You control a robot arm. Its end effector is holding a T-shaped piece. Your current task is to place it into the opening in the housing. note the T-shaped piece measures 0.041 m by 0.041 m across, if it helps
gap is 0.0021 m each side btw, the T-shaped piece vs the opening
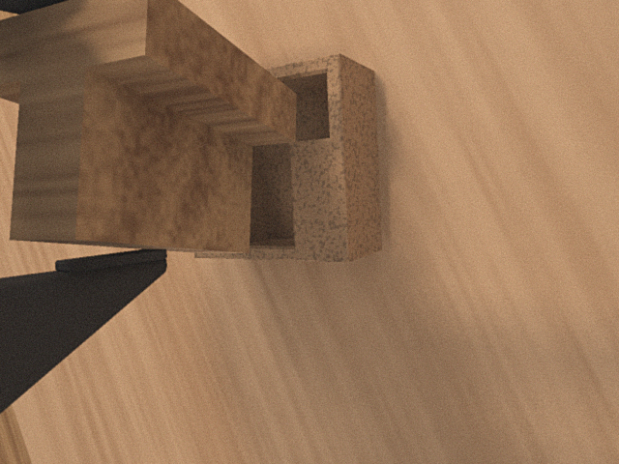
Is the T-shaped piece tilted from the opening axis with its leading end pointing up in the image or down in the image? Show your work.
Leading end at x=226, y=177
50 mm back along its center line: x=67, y=125
If it were straight, that would be at x=51, y=177
The difference has a component of 52.5 px up in the image
At about 5.66 px/mm, that's 52.5 / 5.66 = 9.3 mm
Its back end leans asin(9.3 / 50) = 11° that way, so its leading end points down in the image
Answer: Down
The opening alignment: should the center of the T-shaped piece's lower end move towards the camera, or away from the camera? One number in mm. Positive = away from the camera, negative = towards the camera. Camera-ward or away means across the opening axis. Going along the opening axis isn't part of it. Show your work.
Leading end at x=226, y=177, opening at x=258, y=166
Gap along the axis ≈ 9.4 mm
Pushed straight in, it lands at x=247, y=177
Its miss has a component of 11.2 px away from the camera
Scale that way ≈ 2.87 px/mm
Offset = 11.2 / 2.87 = 3.9 mm
Answer: -3.9
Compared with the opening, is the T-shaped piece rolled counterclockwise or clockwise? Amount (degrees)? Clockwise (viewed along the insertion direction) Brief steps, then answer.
Across its leading end, its midline runs from x=223, y=253 to x=229, y=103
Matched to the opening, that would run from x=223, y=253 to x=229, y=103
So it's rolled about 0°
Answer: 0°
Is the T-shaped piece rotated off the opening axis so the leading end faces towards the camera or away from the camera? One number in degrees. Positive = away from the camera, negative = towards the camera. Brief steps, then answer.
If it were straight, the T-shaped piece would be seen about 39° from end-on
It's seen about 35° from end-on
Its back end leans 39 - 35 = 4° towards the camera, so its leading end points away from the camera
Answer: +4
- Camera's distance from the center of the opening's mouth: 14.0 cm
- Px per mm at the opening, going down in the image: 3.6
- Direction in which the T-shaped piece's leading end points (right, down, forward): [0.41, 0.08, 0.91]
